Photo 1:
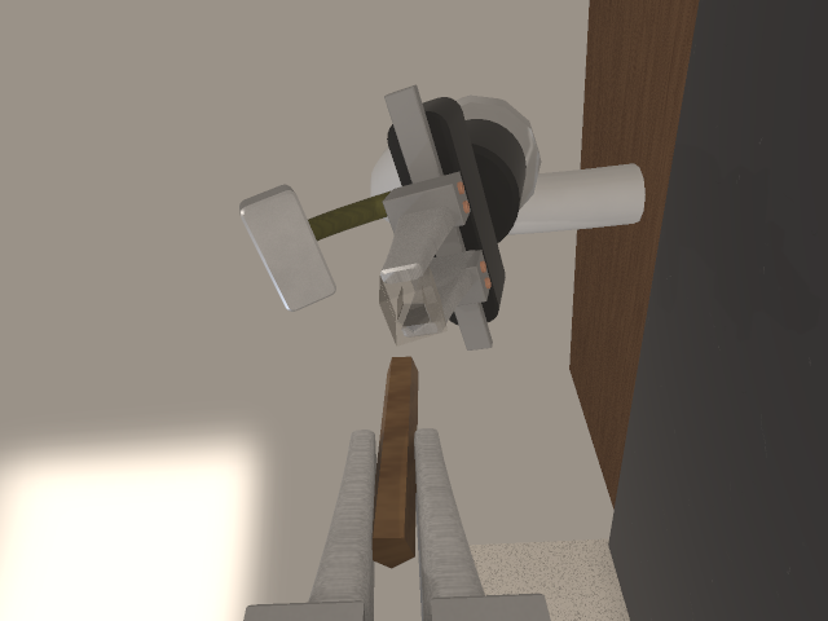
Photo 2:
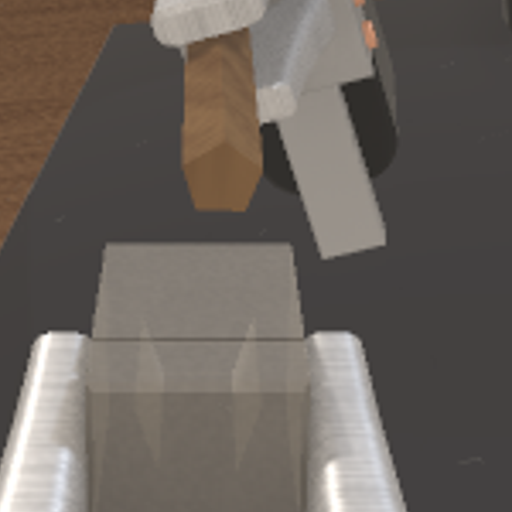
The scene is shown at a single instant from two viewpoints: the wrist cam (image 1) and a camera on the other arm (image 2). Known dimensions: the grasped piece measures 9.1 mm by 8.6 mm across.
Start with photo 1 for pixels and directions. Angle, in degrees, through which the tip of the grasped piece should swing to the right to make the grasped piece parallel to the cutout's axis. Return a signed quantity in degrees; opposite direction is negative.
-4
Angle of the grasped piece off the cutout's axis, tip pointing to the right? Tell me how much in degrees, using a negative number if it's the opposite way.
+4
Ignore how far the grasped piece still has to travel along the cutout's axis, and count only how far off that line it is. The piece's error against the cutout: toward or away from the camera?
Away
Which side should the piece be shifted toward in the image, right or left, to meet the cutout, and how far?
Right, 4.4 mm
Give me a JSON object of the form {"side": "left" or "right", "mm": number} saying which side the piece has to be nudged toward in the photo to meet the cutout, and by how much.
{"side": "right", "mm": 4.4}
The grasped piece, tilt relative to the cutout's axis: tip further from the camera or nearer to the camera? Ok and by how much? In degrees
nearer, 1°
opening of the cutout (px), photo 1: [413, 317]
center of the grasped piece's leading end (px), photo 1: [402, 368]
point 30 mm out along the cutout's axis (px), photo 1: [418, 368]
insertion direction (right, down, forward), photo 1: [-0.04, -0.45, 0.89]
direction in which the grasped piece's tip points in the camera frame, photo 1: [0.02, -0.47, 0.88]
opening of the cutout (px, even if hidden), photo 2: [198, 329]
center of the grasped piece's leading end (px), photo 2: [222, 179]
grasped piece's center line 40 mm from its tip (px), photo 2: [217, 48]
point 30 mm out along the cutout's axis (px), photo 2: [199, 199]
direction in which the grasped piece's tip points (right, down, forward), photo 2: [0.03, 0.36, -0.93]
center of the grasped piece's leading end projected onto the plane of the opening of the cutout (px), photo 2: [225, 279]
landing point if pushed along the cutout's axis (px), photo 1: [400, 328]
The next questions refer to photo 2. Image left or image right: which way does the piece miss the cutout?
Image right
